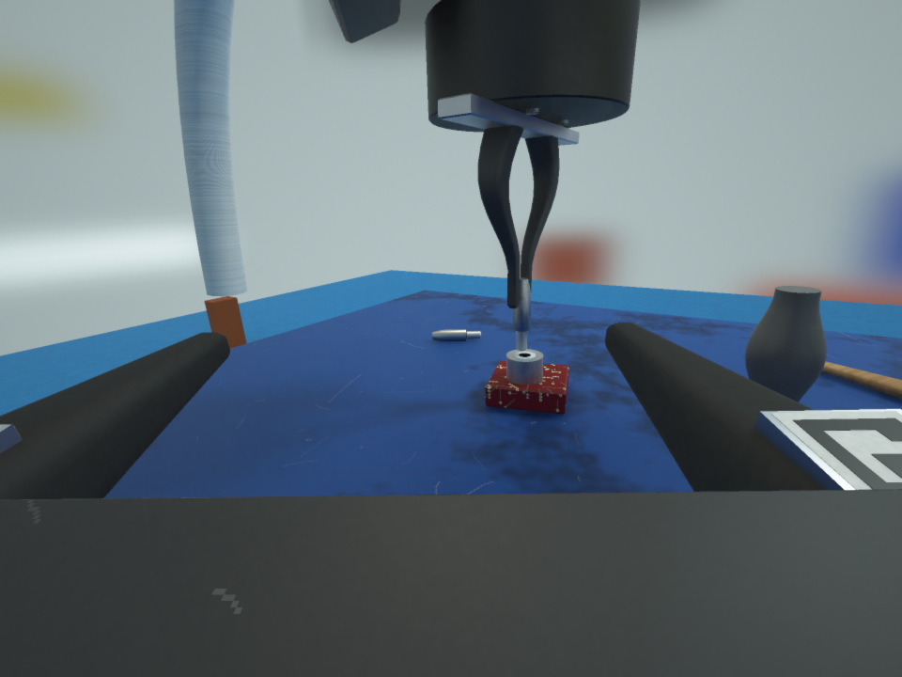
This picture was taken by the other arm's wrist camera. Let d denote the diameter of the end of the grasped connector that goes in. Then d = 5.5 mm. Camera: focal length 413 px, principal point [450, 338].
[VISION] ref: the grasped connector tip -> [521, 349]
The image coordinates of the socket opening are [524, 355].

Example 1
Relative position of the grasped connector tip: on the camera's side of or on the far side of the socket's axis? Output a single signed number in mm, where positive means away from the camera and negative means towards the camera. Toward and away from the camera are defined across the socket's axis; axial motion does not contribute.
1.1
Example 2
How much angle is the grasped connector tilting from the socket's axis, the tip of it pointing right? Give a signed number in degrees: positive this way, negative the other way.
0.0
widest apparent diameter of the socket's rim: 12 px
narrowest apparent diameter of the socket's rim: 4 px
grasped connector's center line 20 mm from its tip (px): [521, 311]
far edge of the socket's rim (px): [524, 353]
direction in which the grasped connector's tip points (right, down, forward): [0.05, 0.95, 0.31]
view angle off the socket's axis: 69.4°
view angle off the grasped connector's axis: 70.2°
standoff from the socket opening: 2.4 mm
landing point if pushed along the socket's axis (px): [521, 354]
